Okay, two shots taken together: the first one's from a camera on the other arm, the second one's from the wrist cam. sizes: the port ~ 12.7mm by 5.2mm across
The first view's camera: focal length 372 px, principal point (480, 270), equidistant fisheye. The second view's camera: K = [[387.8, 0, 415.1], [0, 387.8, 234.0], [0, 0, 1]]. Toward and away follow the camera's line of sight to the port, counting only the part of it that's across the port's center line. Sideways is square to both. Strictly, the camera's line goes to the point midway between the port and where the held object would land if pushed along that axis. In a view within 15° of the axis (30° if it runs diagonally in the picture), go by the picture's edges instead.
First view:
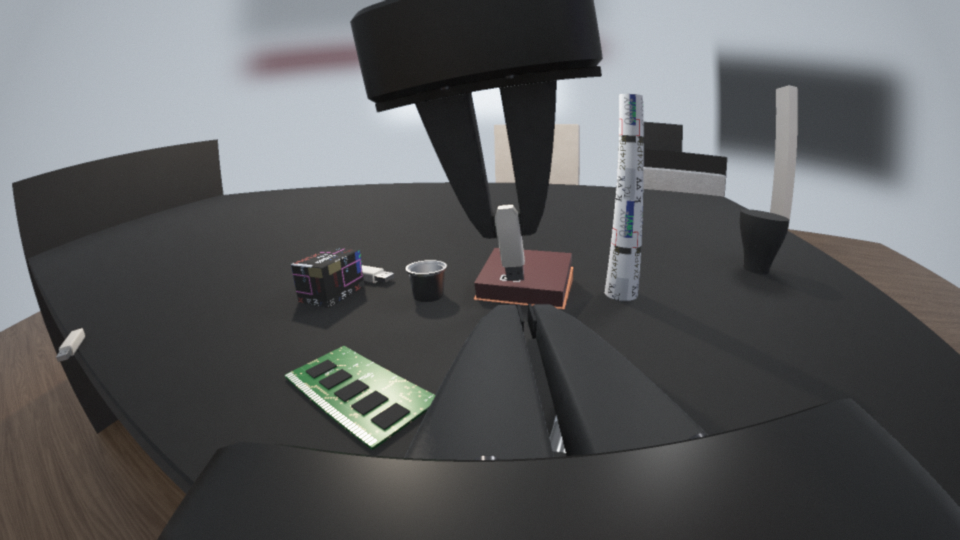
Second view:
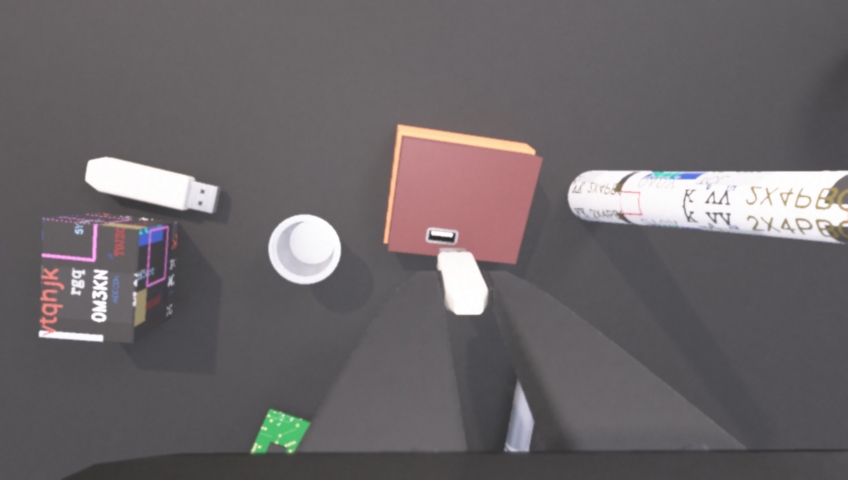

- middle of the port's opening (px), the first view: (510, 278)
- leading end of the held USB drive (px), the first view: (515, 279)
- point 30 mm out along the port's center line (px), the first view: (508, 240)
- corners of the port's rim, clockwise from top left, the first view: (503, 275), (520, 276), (518, 281), (501, 279)
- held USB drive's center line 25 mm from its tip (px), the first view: (511, 246)
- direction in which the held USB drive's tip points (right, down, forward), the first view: [0.16, 0.87, 0.47]
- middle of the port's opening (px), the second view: (442, 236)
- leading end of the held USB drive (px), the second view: (451, 252)
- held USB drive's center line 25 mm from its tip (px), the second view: (458, 273)
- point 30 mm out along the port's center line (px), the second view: (453, 263)
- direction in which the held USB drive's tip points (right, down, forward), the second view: [-0.02, -0.30, 0.95]
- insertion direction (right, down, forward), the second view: [-0.09, -0.34, 0.94]
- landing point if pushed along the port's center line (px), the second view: (450, 249)
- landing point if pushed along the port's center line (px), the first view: (515, 283)
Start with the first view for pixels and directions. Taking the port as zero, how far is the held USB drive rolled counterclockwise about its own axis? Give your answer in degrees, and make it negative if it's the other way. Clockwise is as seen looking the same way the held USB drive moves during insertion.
8.5
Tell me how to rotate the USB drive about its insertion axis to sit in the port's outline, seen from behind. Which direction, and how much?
Clockwise, 8.5 degrees
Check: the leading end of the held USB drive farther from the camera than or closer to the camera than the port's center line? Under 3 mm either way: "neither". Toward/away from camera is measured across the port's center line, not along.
closer
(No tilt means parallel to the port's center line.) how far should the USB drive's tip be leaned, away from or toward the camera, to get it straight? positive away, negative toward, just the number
+3.1°
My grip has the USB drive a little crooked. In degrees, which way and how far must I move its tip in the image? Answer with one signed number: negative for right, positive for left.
3.8°
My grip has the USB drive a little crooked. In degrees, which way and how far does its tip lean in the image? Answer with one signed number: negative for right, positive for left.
-3.8°
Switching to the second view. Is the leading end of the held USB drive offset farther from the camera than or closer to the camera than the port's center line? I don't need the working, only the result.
farther
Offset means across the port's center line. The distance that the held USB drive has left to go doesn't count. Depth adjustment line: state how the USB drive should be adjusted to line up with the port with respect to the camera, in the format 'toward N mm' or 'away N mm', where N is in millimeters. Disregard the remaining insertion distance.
toward 7.8 mm
